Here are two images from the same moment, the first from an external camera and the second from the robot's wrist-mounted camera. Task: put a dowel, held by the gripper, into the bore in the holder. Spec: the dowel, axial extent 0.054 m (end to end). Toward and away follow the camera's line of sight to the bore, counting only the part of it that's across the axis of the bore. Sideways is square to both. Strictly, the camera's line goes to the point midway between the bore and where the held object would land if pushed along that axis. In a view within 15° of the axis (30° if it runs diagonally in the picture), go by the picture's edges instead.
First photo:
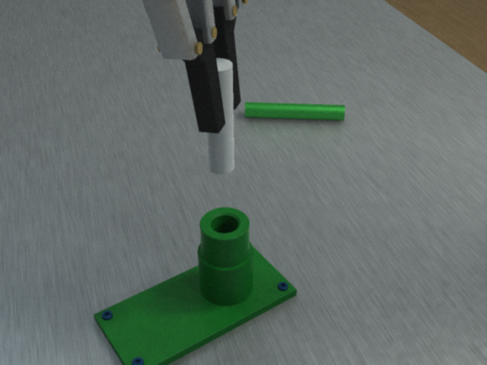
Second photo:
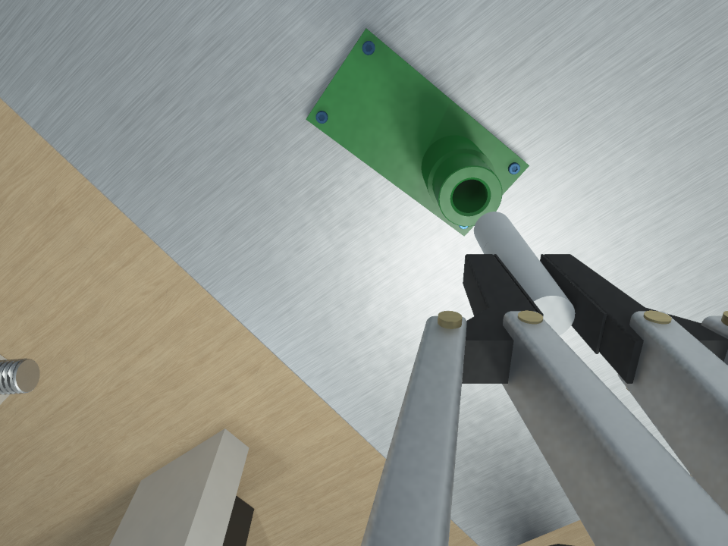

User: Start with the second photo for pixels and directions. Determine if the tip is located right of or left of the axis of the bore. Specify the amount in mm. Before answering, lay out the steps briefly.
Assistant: Tip at (492, 229), bore at (470, 197)
Gap along the axis ≈ 34.7 mm
Pushed straight in, it lands at (471, 195)
Its miss has a component of 1.8 px right
Scale that way ≈ 2.59 px/mm
Offset = 1.8 / 2.59 = 0.7 mm
=> Right, 0.7 mm

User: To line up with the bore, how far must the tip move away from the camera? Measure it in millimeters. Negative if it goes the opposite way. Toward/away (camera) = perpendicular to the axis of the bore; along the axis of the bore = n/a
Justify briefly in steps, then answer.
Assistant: The second photo: tip at (492, 229), bore at (470, 197)
The first photo: tip at (221, 166), bore at (224, 222)
Let g be the gap along the axis, d the offset away from the second photo's camera, and s the offset to the right in the second photo
s ≈ 0.7 mm
In the second photo it looks 12.8 mm out along the axis: 0.38 g + 0.92 d = 12.8
In the first photo it looks 26.6 mm out along the axis: 0.76 g + 0.15 d + 0.64 s = 26.6
Solving: g = 34.5 mm, d = -0.3 mm
=> +0.3
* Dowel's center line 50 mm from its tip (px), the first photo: (218, 72)
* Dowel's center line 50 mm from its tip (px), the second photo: (542, 309)
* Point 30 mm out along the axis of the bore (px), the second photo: (487, 226)
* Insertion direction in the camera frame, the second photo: [0.00, -0.47, 0.88]
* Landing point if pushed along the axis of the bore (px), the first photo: (223, 221)

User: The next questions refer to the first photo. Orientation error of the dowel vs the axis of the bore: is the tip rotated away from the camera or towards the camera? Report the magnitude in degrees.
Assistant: 0°
